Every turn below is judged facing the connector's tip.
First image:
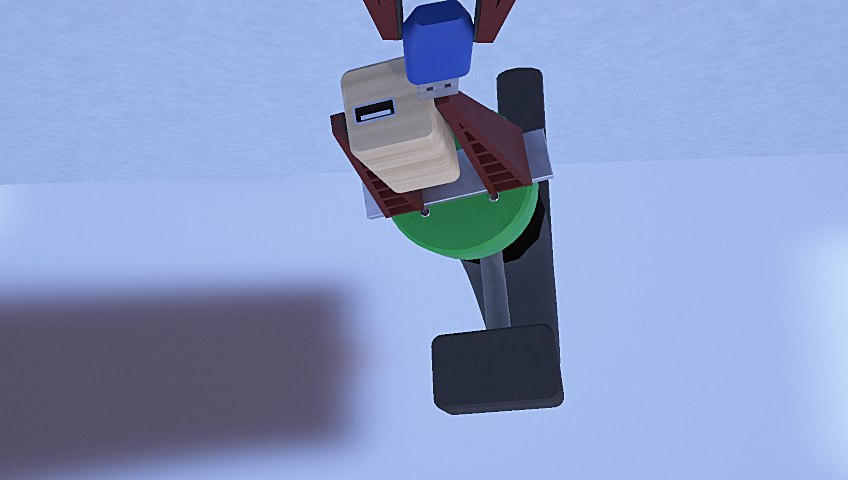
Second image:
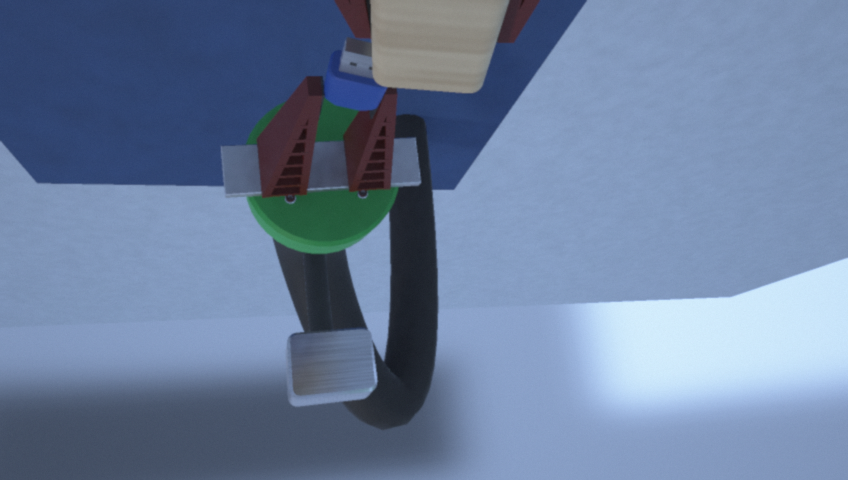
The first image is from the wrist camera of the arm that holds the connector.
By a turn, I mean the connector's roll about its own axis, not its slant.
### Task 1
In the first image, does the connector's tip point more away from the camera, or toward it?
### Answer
Away
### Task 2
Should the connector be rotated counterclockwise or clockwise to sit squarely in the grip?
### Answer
Counterclockwise
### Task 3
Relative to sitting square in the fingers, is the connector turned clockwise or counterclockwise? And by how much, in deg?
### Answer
14° clockwise
